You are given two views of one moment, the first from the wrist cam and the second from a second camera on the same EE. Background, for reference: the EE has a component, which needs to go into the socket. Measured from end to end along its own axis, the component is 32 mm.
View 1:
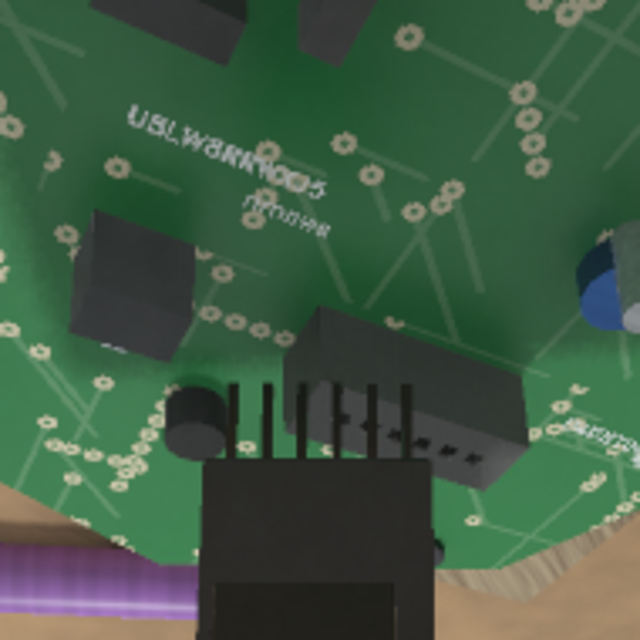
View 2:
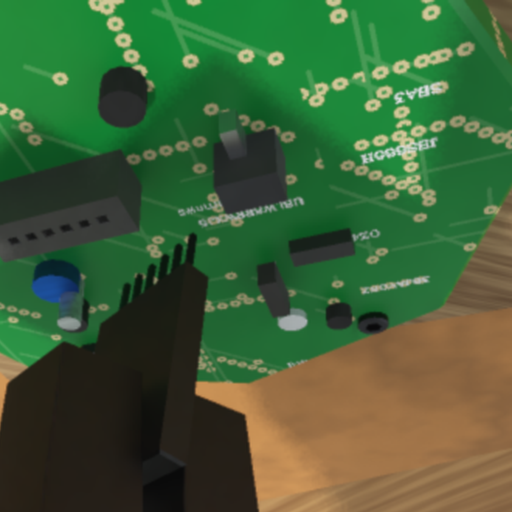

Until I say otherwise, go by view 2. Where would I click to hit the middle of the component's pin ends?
(158, 261)
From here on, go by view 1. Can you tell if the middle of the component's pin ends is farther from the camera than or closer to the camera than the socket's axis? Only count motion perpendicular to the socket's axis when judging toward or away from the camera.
closer
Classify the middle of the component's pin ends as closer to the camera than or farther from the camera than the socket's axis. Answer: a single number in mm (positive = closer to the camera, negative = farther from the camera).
11
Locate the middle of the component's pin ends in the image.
(320, 385)
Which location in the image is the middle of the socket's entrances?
(409, 440)
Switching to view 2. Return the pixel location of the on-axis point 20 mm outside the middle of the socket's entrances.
(41, 367)
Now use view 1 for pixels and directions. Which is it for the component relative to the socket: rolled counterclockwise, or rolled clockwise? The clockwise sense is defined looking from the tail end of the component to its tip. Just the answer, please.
counterclockwise
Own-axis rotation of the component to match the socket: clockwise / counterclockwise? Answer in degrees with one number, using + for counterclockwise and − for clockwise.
-28.8
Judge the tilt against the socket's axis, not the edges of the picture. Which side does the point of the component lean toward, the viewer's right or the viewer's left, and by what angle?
The viewer's right, 3.1°
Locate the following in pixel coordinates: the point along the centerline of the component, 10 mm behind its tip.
(318, 511)
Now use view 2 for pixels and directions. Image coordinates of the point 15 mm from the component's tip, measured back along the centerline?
(143, 353)
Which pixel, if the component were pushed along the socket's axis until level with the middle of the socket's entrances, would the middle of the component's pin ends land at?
(159, 241)
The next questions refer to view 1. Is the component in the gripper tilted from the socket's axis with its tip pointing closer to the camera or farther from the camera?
closer
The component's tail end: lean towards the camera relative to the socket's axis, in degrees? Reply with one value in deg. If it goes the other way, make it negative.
-9.0
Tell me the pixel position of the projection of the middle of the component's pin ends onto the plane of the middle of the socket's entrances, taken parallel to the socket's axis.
(318, 351)
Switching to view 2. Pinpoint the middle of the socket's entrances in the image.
(57, 231)
